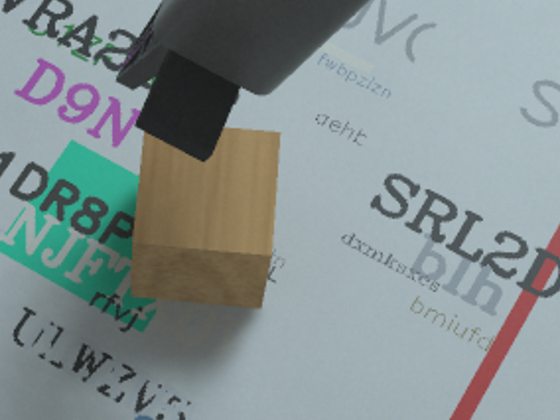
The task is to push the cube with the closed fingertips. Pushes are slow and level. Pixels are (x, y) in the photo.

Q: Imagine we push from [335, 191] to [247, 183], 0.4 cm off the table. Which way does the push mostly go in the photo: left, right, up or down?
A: left

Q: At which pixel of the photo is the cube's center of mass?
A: [204, 216]

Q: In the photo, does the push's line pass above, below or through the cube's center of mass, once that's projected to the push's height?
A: Above it

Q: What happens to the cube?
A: It slides, and turns counterclockwise by about 15° (seen from above).
